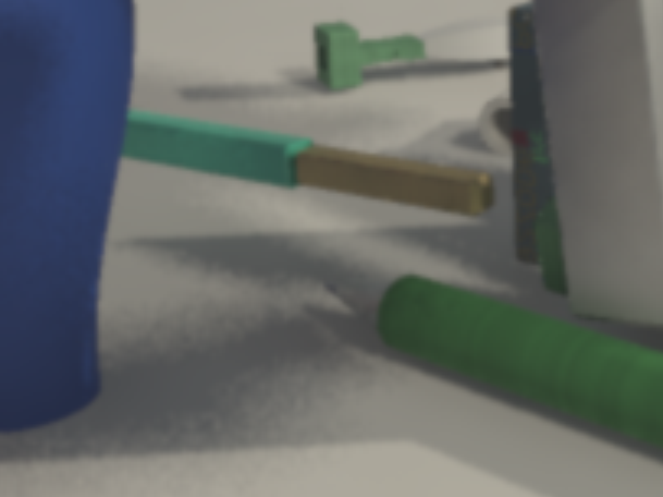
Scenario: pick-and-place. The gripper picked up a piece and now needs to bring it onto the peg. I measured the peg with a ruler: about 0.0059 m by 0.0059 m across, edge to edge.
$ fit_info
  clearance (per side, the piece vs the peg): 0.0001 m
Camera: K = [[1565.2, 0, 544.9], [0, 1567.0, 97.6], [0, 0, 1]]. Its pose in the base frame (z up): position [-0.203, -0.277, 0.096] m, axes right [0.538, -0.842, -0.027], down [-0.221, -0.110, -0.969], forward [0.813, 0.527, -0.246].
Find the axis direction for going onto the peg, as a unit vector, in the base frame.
[0.00, 1.00, 0.00]
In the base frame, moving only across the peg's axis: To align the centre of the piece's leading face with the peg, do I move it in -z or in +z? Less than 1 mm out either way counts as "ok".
+z
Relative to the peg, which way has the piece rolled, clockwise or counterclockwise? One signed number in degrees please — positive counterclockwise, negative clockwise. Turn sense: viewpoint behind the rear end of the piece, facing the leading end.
+25
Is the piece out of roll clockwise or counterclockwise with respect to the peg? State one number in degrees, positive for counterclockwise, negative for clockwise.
+25
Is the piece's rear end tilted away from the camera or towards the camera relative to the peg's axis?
Away
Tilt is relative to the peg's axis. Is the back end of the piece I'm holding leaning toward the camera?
No.
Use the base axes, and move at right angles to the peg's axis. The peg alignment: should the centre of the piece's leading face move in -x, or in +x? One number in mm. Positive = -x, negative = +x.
+0.9
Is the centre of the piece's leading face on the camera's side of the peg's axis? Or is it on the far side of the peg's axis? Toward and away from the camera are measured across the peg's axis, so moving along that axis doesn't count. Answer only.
Far side
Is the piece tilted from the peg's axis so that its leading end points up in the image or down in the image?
Up
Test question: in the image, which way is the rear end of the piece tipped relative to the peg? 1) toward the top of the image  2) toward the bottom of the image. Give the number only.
2
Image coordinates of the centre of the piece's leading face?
(561, 223)
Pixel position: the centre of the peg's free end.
(488, 196)
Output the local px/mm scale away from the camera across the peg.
3.6
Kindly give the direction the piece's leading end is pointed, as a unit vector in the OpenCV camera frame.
[-0.87, -0.24, 0.43]
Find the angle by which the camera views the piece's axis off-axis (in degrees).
67
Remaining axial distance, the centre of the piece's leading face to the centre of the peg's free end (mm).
12.6 mm
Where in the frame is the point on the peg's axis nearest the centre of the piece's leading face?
(558, 208)
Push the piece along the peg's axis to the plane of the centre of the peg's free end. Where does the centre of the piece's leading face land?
(492, 211)
